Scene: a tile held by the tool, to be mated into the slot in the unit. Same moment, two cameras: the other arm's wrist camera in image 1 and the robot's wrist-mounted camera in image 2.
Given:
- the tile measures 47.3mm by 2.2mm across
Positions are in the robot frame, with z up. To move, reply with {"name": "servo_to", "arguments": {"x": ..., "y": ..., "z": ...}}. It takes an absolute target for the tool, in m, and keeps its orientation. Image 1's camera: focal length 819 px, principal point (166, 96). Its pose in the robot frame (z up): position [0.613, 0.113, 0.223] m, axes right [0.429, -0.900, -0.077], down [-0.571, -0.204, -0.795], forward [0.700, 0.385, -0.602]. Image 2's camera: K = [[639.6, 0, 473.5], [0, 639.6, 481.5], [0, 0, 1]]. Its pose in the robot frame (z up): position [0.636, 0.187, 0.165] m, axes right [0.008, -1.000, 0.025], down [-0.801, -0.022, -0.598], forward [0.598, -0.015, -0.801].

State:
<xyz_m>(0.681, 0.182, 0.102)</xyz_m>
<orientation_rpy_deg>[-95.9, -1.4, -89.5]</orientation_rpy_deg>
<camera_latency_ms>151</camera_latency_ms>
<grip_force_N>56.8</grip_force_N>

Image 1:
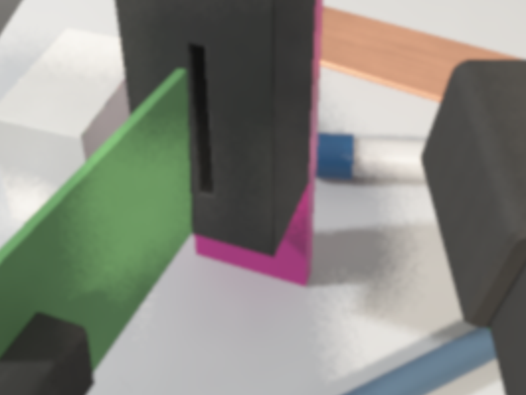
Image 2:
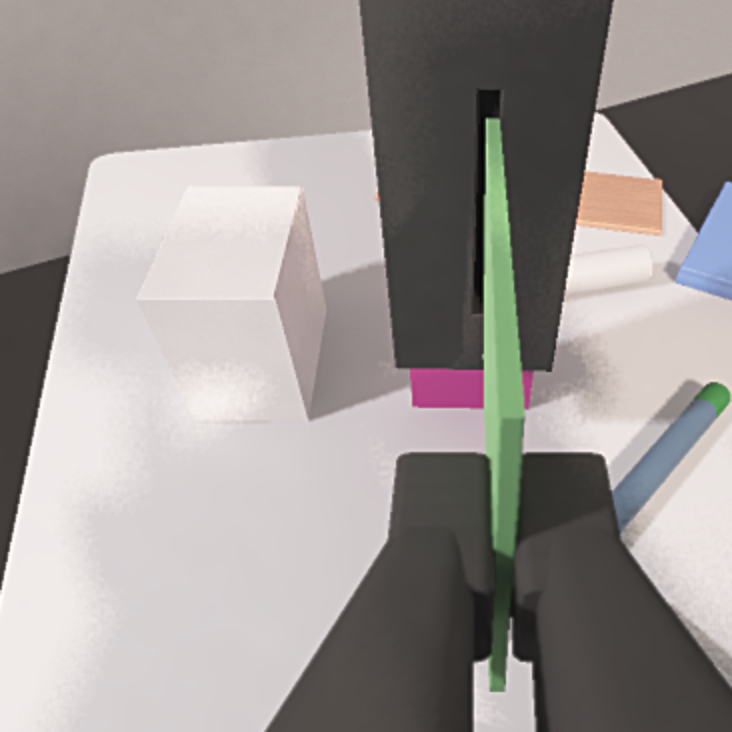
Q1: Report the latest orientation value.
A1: [-95.9, -1.4, -89.5]

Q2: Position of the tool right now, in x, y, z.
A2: (0.681, 0.182, 0.102)

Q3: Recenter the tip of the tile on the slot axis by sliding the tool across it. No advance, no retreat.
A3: {"name": "servo_to", "arguments": {"x": 0.681, "y": 0.183, "z": 0.101}}
